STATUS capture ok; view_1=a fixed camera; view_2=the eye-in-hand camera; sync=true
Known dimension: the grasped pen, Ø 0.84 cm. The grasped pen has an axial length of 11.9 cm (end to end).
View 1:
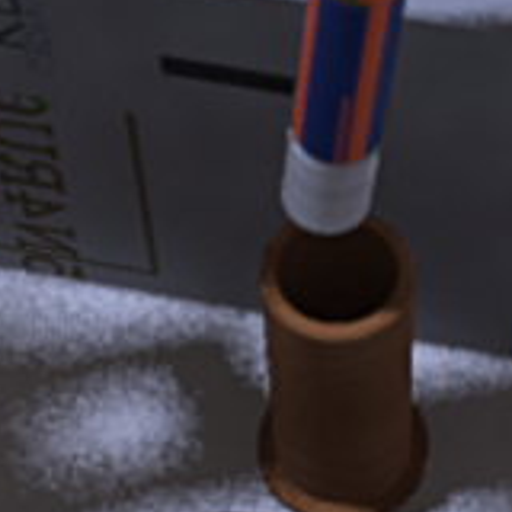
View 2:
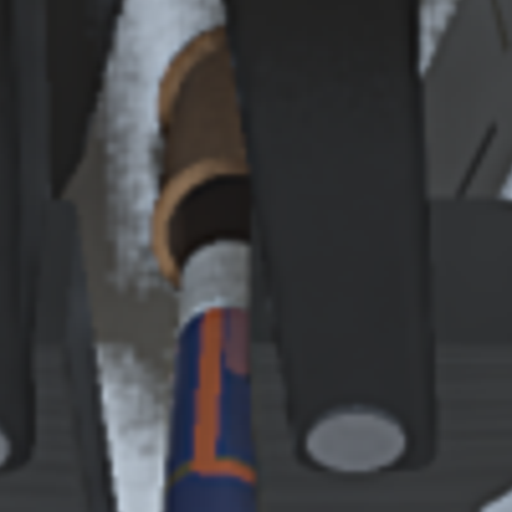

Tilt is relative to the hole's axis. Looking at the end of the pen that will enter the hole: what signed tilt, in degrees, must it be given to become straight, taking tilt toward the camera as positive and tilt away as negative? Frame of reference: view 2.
-7°
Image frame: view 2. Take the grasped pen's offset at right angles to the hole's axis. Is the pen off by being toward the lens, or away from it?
Toward the lens, 0.9 mm.
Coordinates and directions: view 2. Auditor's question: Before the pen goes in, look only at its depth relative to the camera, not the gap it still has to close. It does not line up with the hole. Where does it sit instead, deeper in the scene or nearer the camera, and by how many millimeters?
Nearer the camera, 0.9 mm
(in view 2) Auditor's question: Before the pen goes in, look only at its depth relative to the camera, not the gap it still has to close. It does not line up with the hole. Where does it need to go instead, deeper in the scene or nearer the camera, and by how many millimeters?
Deeper in the scene, 0.9 mm
